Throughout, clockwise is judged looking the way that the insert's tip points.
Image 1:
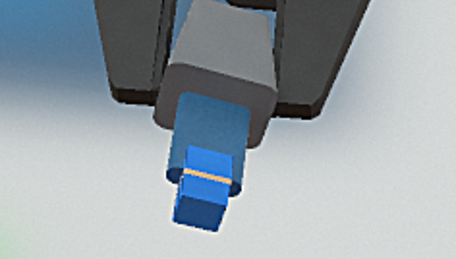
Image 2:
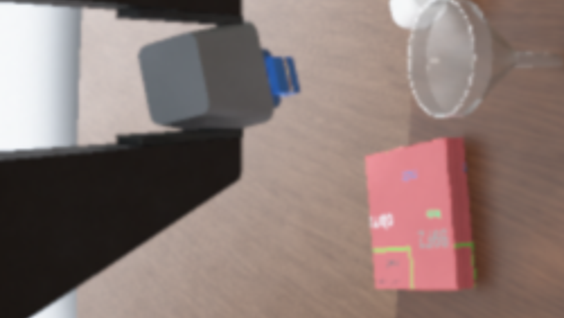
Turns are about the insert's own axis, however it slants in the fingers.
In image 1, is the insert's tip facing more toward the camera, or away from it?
Toward
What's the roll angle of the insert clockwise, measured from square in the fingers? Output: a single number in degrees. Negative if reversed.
-14
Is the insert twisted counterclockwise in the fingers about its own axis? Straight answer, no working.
Yes
